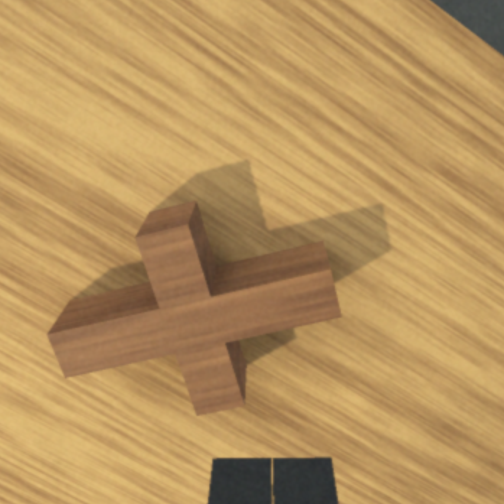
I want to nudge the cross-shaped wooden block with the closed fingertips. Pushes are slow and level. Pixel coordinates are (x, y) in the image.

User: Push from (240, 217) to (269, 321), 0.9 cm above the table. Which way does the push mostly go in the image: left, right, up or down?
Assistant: down

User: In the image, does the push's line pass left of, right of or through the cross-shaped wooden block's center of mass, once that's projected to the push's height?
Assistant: Right of it

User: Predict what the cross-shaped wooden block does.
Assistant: It slides, and turns clockwise by about 35° (seen from above).
